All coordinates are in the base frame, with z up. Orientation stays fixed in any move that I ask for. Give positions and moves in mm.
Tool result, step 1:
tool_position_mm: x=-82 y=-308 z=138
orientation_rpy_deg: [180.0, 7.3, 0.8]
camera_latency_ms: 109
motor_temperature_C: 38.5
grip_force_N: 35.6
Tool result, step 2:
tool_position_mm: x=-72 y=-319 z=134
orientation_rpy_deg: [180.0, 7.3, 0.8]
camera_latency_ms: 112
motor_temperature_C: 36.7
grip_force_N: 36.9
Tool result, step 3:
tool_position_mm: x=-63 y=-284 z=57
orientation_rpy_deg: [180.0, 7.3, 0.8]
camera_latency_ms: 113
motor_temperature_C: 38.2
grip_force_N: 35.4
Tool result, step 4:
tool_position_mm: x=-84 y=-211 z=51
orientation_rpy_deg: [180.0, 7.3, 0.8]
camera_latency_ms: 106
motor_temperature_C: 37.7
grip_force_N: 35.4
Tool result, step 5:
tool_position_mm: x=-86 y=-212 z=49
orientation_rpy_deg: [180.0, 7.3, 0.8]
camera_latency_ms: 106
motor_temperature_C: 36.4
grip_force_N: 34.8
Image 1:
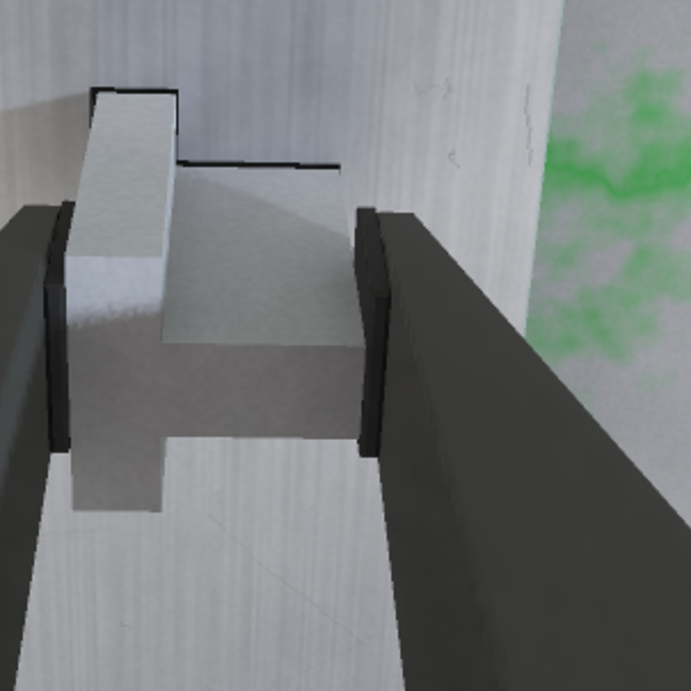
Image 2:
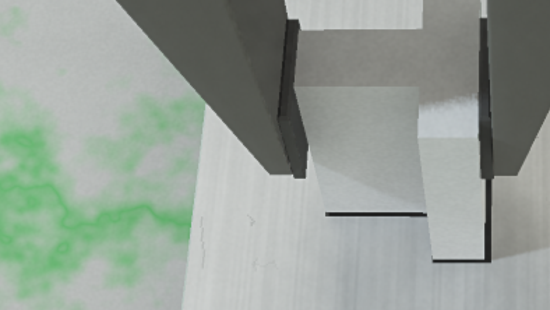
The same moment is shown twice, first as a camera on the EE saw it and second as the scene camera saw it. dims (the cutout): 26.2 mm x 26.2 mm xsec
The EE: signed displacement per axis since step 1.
x=-4 y=96 z=-89
